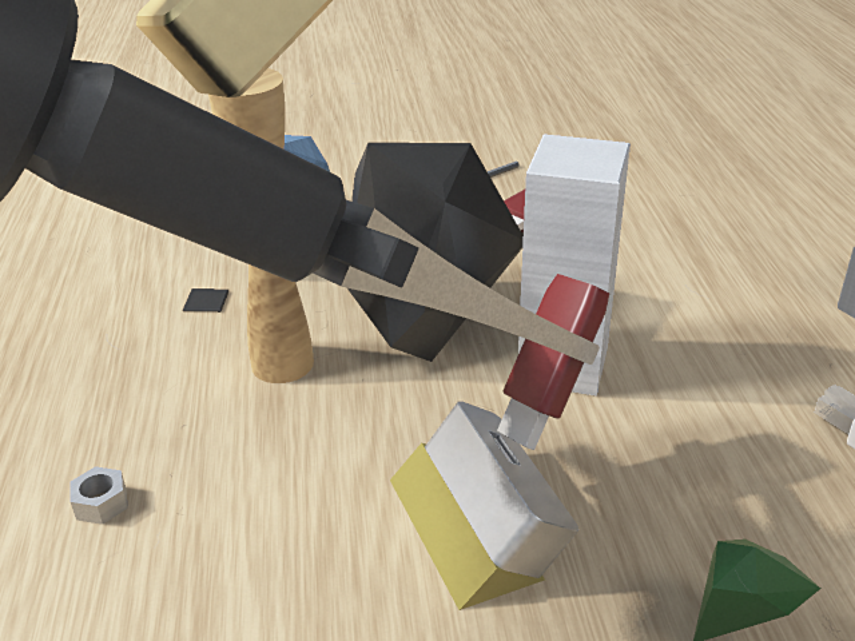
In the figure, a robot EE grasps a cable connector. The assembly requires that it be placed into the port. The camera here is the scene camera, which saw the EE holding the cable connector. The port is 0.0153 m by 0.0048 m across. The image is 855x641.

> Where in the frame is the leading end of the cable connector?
(515, 440)
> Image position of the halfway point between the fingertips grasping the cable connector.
(566, 343)
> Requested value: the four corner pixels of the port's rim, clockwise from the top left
(488, 430), (499, 434), (520, 465), (509, 462)
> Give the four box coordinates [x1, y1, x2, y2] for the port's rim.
[488, 430, 520, 465]
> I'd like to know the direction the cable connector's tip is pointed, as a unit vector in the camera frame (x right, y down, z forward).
[-0.39, 0.92, 0.02]
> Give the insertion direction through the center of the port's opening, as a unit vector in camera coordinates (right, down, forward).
[-0.55, 0.79, 0.28]
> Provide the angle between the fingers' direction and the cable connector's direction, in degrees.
90°
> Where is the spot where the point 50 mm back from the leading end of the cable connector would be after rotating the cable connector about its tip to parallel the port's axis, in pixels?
(613, 312)
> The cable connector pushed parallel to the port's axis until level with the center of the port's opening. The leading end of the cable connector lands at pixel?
(507, 450)
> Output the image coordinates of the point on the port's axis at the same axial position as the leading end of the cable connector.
(511, 438)
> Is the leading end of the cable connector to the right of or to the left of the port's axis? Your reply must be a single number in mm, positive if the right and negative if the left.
1.3
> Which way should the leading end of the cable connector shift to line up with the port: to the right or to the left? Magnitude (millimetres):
left, 1.3 mm
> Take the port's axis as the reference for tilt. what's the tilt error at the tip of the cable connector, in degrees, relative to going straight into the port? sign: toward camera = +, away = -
+13°
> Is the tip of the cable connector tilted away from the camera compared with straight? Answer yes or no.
no
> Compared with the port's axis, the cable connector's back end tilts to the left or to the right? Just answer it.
left
